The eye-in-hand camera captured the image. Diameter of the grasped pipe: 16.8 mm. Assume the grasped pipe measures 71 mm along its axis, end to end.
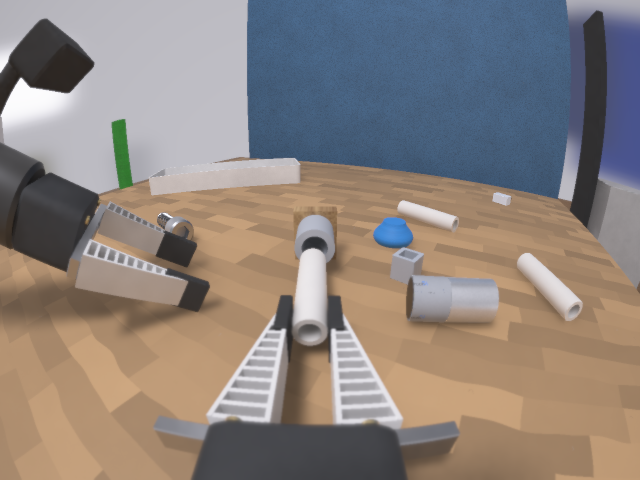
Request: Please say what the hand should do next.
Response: Move the grasped pipe 1 mm to the right and 6 mm nearer to the camera. Then slide it straight in.
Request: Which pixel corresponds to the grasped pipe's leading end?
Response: (312, 260)
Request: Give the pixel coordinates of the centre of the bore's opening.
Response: (314, 248)
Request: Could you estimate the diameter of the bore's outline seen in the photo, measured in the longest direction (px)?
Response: 26
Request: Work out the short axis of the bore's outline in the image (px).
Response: 24
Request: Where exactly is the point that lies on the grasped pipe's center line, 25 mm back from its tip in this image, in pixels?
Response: (312, 280)
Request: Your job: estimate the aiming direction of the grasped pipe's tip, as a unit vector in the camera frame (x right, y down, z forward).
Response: [0.00, -0.40, 0.92]
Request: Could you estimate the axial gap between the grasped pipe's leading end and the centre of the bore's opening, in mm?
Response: 5
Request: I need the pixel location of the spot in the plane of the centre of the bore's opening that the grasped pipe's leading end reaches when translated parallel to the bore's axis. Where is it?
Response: (313, 256)
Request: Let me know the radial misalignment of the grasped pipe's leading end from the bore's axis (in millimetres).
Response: 6
